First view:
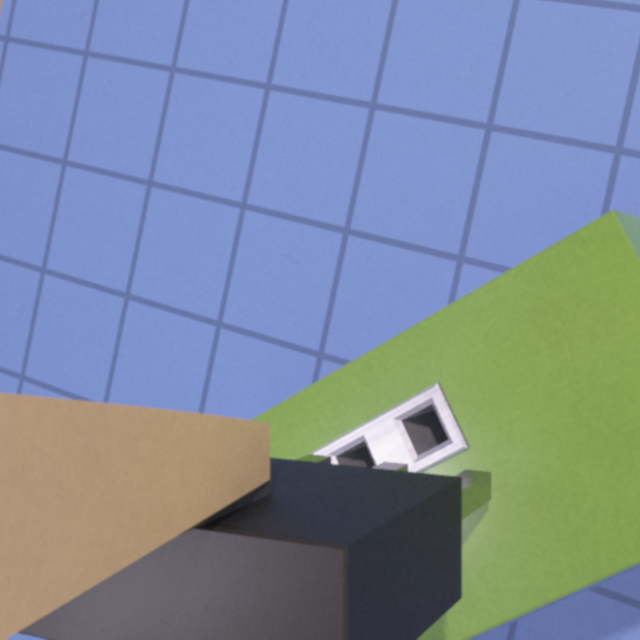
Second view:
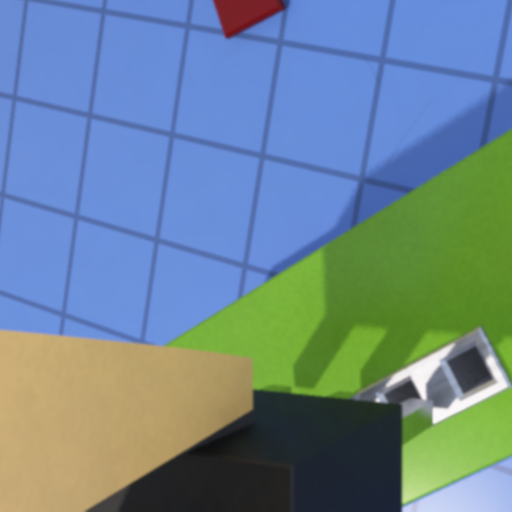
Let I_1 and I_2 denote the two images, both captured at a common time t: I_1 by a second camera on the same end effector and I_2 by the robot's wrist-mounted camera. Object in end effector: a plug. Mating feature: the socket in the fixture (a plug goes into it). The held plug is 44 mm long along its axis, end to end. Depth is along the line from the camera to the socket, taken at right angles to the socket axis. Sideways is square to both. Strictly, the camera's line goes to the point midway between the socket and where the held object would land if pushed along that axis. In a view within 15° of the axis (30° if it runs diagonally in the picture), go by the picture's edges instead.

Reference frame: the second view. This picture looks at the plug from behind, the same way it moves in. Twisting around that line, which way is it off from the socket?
Clockwise.
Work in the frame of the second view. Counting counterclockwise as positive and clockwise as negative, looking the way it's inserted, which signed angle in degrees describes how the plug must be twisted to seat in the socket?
29°
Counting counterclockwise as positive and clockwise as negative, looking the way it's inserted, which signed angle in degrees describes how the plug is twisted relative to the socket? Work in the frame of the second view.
-29°
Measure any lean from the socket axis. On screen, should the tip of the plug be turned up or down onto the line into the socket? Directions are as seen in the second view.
up
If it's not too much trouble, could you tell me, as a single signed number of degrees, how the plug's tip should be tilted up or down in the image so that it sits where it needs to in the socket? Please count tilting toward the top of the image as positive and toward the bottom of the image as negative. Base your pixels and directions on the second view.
+2°
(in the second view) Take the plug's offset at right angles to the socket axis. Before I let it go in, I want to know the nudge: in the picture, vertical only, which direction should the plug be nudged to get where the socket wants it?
Down
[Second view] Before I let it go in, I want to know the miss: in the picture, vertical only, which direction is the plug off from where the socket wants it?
Up
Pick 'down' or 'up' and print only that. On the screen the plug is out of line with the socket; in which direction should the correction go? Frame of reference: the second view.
down
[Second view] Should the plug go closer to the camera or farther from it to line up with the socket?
Closer
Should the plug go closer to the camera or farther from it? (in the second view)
Closer
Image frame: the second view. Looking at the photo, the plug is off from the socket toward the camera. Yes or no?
No
